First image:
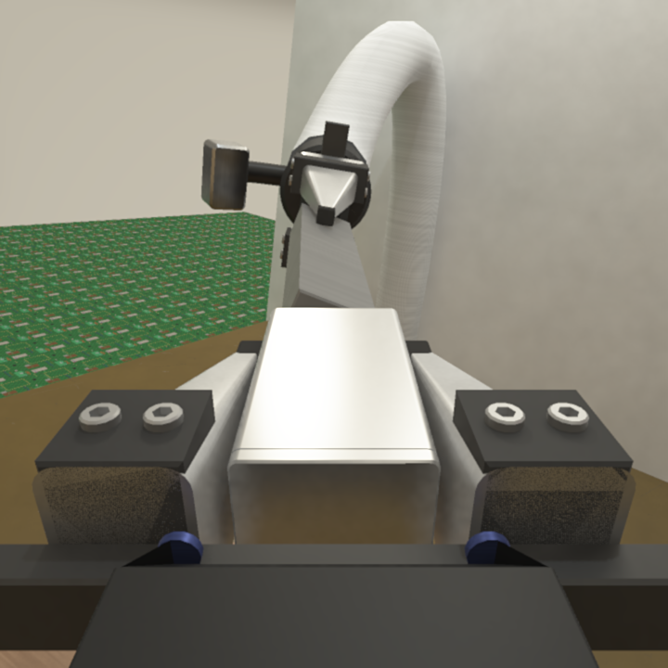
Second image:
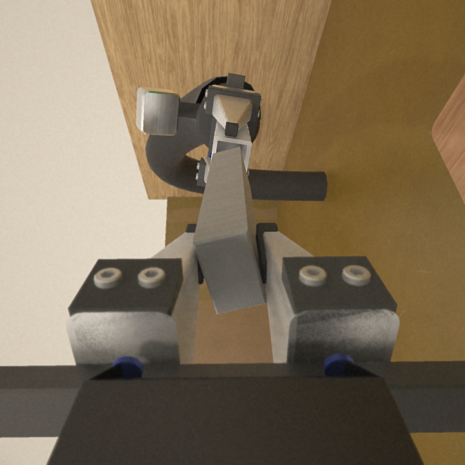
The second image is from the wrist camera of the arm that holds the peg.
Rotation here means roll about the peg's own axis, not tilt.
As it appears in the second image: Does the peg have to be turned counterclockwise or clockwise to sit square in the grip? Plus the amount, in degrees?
Clockwise, 14°
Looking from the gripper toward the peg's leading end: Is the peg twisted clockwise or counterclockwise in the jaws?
Counterclockwise
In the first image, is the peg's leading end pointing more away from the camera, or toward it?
Toward
